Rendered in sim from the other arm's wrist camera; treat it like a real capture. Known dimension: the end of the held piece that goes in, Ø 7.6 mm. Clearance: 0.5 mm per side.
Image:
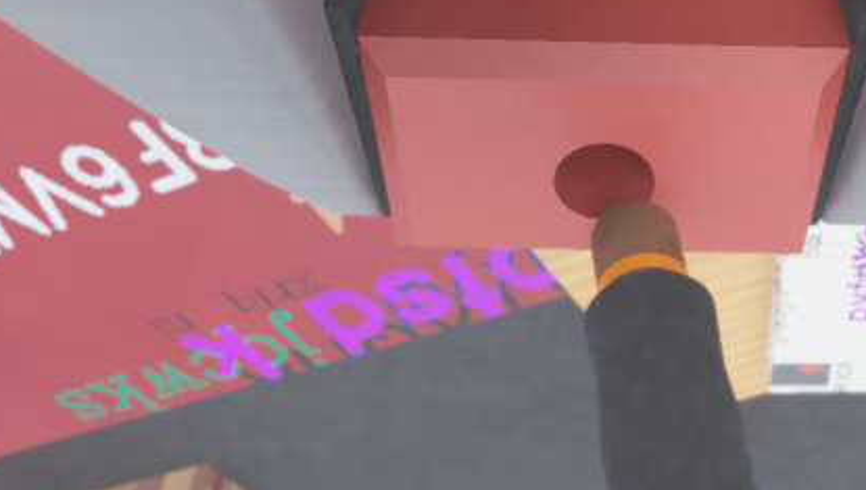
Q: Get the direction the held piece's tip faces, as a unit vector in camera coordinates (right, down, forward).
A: [-0.12, -0.73, 0.67]

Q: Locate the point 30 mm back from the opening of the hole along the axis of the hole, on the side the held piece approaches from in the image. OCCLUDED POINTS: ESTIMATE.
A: [599, 485]

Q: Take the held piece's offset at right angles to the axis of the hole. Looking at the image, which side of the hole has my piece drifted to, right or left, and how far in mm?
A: Right, 3 mm

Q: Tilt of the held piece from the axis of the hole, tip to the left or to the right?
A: Left

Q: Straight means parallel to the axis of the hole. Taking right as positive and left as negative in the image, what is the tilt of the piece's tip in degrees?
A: -7°

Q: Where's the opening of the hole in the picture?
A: [604, 182]

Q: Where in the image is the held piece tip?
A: [633, 234]

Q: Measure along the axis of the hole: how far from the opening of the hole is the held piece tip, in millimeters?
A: 3 mm

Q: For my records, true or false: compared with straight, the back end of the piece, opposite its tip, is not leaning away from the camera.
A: True

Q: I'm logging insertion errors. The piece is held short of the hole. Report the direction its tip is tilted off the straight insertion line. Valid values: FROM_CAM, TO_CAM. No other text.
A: FROM_CAM

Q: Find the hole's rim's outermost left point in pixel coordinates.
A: [553, 182]

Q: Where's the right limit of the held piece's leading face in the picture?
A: [677, 231]

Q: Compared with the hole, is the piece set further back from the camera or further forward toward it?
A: Further back

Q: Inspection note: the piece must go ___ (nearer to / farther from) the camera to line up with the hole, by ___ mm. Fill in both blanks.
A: Nearer to, 3 mm

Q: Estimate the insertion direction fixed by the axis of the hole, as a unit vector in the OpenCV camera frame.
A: [0.00, -0.77, 0.63]

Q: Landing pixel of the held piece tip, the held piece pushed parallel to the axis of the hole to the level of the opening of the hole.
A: [633, 210]

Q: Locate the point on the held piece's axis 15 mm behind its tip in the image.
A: [658, 364]

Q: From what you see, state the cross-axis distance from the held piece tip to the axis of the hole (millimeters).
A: 4
